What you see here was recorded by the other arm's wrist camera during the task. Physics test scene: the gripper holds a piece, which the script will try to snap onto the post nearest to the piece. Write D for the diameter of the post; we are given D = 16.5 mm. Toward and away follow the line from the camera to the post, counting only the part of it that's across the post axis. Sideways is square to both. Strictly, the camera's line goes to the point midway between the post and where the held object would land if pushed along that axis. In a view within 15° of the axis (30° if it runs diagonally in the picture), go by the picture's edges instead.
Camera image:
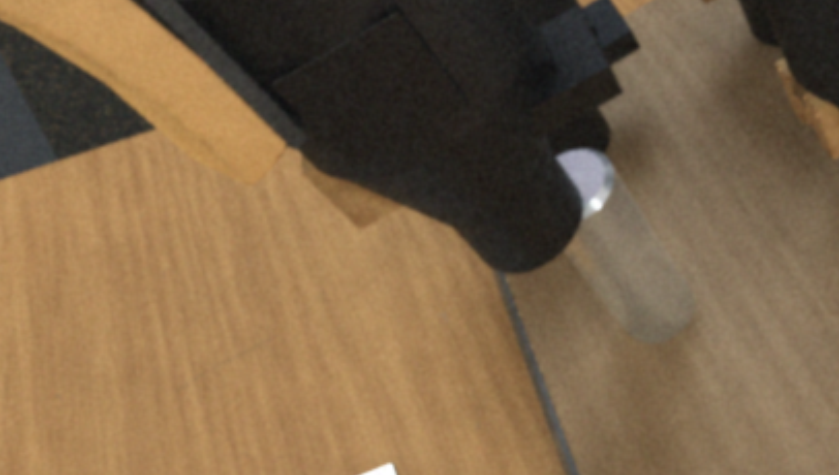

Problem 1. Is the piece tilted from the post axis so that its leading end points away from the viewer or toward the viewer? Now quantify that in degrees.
toward, 1°
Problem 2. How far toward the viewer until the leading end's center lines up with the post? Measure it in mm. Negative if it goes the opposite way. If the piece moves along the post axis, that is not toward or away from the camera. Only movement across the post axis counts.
-2
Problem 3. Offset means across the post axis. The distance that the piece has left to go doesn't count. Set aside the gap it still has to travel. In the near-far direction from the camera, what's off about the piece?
It's too near the camera.
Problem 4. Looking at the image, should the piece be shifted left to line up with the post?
No
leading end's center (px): (529, 222)
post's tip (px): (568, 182)
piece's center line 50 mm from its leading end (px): (377, 33)
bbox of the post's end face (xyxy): [533, 150, 604, 215]
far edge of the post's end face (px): (551, 160)
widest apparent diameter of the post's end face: 78 px
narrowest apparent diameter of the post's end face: 56 px
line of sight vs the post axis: 43°
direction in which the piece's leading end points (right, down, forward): [0.41, 0.63, 0.66]
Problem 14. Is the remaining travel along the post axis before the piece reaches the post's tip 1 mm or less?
yes
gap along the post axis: 0 mm
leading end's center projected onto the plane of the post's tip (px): (530, 223)
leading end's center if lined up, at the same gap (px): (568, 181)
